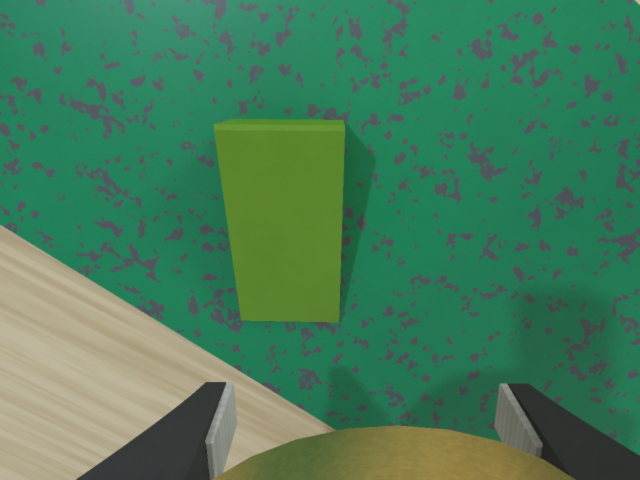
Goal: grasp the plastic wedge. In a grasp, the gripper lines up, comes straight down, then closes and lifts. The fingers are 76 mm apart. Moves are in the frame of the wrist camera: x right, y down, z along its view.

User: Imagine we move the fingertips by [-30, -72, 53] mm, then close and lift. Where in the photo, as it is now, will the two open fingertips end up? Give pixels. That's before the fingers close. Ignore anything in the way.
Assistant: [186, 182] and [373, 180]

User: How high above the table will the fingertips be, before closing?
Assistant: 13 mm

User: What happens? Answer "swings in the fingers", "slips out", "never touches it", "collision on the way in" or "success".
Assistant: success
